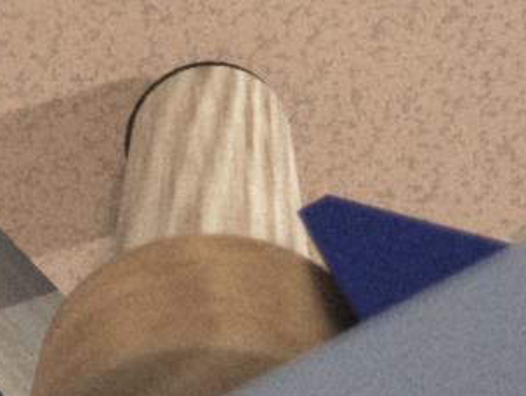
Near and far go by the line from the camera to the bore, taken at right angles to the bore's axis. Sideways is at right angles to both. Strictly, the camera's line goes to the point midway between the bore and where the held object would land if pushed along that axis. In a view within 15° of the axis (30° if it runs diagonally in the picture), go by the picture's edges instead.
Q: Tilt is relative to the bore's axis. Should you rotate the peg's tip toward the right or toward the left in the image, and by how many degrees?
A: Toward the left, 9°

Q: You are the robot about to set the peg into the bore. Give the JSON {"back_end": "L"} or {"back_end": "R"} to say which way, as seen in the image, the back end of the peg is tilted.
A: {"back_end": "L"}

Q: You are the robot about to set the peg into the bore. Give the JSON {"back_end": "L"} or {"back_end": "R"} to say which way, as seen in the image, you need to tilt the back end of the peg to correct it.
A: {"back_end": "R"}

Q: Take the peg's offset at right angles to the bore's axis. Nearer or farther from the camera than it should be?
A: nearer

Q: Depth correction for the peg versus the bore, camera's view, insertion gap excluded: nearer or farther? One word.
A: farther

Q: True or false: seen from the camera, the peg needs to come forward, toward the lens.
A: False

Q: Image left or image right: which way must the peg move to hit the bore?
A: Image left

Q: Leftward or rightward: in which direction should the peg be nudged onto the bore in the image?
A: Leftward
